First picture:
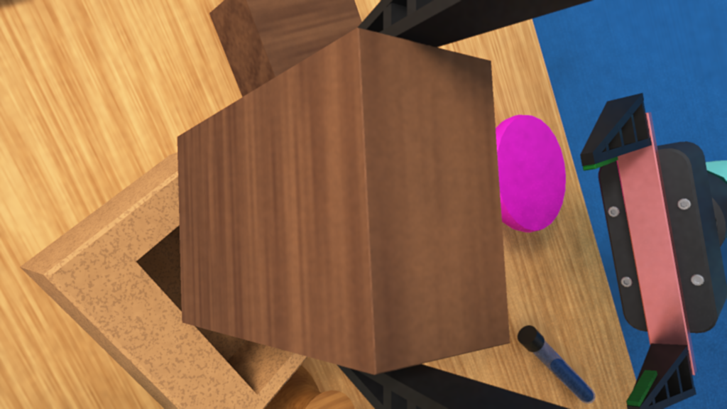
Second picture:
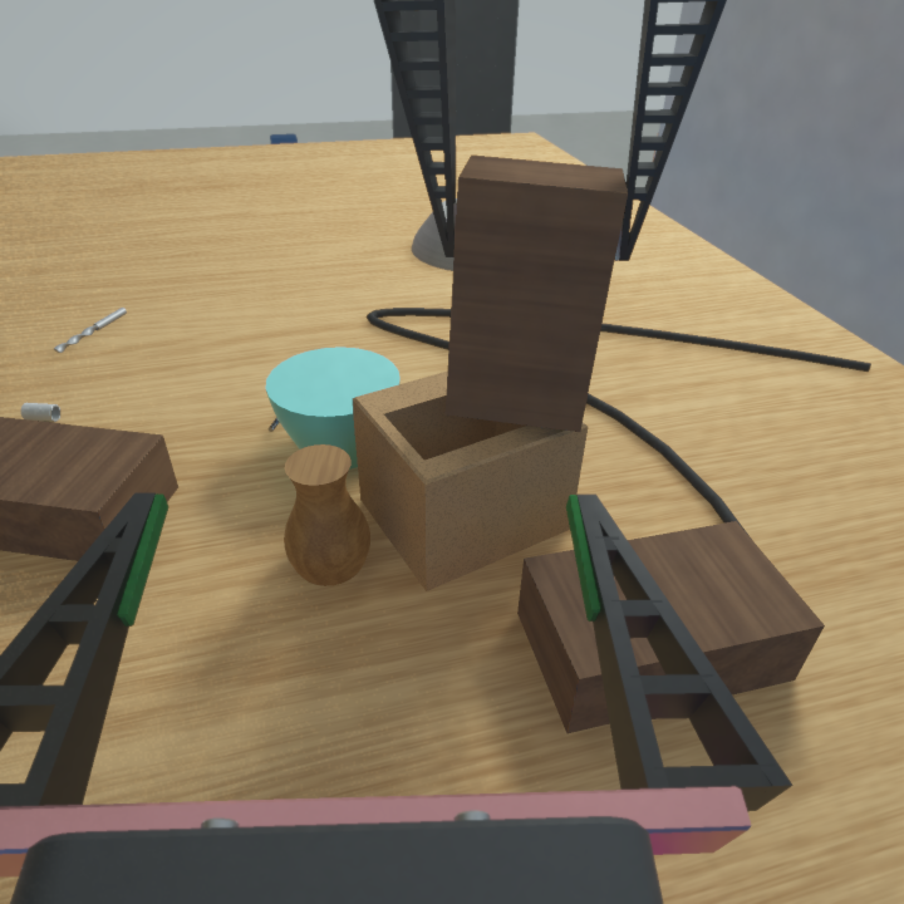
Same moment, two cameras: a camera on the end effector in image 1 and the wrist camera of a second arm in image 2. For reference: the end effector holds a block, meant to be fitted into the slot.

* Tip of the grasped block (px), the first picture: [231, 227]
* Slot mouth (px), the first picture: [242, 290]
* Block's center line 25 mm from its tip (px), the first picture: [269, 222]
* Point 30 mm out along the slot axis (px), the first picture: [291, 298]
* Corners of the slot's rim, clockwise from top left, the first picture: [135, 261], [227, 184], [327, 313], [257, 394]
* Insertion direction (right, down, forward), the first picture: [-0.61, 0.05, 0.79]
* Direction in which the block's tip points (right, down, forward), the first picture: [-0.59, 0.08, 0.80]
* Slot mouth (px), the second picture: [465, 416]
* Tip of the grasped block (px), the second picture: [515, 402]
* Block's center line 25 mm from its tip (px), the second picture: [522, 347]
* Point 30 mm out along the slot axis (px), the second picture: [467, 350]
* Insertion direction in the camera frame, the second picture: [-0.02, 0.80, 0.60]
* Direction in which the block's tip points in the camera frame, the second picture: [-0.05, 0.81, 0.59]
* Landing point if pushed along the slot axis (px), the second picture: [514, 413]
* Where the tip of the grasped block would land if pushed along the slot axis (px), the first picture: [224, 227]

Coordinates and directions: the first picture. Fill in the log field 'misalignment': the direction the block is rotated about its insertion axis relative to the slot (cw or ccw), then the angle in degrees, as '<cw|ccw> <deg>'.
cw 39

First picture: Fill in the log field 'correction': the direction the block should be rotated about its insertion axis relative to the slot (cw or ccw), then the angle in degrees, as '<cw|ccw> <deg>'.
ccw 39

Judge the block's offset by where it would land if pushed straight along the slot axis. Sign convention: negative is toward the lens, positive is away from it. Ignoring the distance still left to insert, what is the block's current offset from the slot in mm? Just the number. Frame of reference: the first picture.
-7.5

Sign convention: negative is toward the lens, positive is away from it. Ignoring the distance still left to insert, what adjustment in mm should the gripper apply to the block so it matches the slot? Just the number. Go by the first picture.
7.5

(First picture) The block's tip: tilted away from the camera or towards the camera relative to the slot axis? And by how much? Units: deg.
1 degree away

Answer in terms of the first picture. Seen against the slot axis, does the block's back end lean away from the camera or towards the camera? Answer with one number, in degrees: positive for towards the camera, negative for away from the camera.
1

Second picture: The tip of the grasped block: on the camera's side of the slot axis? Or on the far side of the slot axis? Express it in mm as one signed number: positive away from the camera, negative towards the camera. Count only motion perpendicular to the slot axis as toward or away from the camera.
4.0

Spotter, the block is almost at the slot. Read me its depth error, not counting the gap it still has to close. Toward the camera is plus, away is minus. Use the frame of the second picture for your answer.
-4.0 mm
